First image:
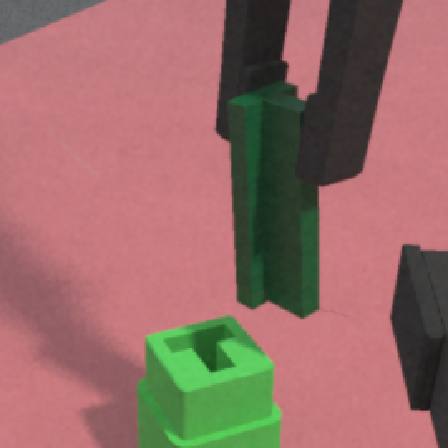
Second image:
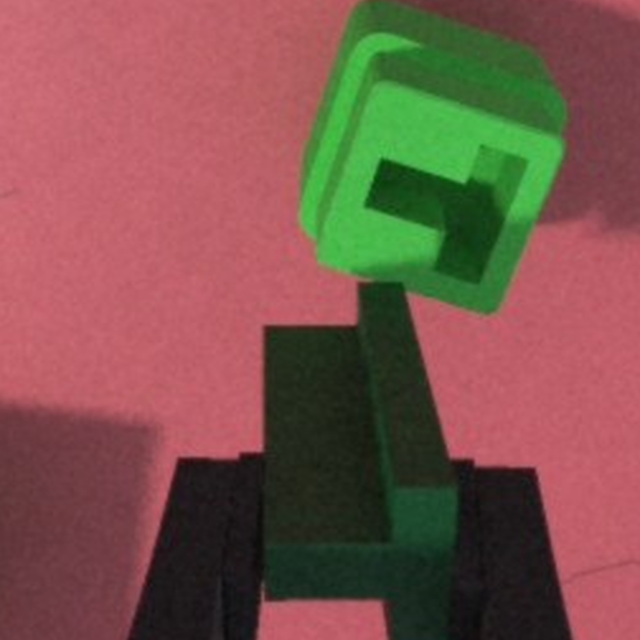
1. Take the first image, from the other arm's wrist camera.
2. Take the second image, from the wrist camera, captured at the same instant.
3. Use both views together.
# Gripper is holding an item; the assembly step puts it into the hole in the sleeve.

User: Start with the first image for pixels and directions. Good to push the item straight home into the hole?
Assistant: No. Tilt the item's rear end 3° right, pivoting on its tip. Twist it 17° clockwise, as seen from its rear end. Move the item 15.7 mm left. Then push it straight in.
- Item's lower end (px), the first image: [285, 301]
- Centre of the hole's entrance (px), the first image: [208, 350]
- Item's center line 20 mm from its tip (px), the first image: [283, 214]
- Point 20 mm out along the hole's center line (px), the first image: [209, 268]
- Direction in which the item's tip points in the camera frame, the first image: [0.07, 0.89, 0.45]
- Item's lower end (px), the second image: [331, 347]
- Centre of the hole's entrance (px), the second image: [438, 203]
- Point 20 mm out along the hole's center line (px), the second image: [453, 273]
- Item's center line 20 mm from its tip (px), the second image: [341, 431]
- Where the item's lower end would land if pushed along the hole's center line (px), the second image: [331, 296]
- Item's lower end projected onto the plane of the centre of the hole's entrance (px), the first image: [282, 353]
